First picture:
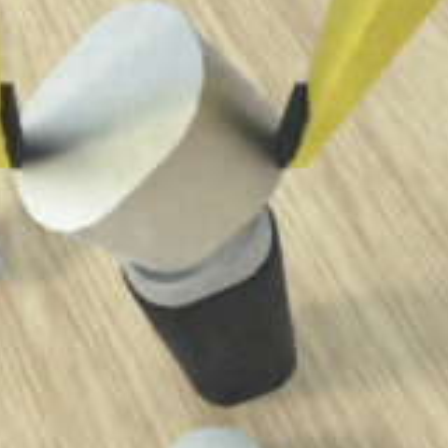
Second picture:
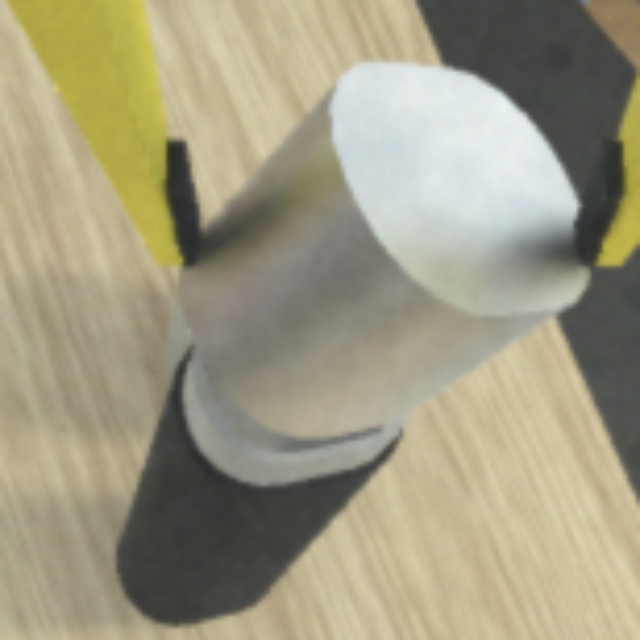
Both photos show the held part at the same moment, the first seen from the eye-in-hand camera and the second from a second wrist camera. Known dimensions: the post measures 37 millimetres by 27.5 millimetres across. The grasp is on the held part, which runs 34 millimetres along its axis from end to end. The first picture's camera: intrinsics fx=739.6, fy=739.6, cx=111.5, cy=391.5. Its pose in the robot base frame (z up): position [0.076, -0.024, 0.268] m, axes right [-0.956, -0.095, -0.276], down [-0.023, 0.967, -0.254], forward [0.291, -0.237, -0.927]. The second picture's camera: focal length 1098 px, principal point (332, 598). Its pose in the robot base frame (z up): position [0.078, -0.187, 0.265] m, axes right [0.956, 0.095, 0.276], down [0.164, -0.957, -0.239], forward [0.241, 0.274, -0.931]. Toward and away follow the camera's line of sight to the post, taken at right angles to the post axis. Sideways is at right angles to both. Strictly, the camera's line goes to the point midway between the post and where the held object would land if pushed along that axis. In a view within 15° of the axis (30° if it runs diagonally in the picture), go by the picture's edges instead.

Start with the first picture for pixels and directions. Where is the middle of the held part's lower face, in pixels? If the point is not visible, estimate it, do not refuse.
(195, 179)
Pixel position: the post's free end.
(189, 227)
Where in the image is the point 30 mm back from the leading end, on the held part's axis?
(111, 126)
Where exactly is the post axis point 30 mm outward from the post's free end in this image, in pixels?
(162, 158)
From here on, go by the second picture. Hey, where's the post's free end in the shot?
(308, 375)
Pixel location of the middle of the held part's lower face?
(309, 326)
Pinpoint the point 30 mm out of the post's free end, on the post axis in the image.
(365, 279)
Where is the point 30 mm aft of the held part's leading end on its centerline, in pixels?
(451, 205)
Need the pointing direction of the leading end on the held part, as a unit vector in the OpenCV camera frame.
[-0.60, 0.31, 0.74]
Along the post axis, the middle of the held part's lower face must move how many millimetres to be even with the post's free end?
18.1 mm
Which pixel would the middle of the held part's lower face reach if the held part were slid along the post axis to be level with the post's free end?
(280, 380)
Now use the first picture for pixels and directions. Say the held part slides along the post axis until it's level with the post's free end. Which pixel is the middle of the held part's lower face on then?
(208, 219)
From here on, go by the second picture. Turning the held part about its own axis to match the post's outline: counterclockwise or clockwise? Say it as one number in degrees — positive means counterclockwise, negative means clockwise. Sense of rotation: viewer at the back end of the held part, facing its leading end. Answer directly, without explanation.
-7
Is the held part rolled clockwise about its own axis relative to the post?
No
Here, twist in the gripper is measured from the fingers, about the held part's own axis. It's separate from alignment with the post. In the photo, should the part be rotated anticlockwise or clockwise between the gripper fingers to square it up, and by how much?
It should be rotated 30° clockwise between the fingers.
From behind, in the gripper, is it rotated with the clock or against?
against
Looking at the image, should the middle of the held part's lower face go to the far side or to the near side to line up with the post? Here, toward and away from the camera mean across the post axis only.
Far side
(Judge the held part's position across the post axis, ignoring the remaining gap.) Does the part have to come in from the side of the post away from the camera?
No
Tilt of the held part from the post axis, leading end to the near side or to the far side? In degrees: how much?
Near side, 16°
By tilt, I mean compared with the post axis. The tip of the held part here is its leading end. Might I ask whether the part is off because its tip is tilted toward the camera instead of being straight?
Yes
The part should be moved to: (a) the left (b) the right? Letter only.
b
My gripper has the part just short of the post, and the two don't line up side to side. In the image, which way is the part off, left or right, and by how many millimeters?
Left, 3.4 mm
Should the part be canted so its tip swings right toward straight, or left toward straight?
Right
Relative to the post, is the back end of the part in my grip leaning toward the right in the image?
Yes
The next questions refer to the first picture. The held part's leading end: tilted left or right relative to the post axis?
Right
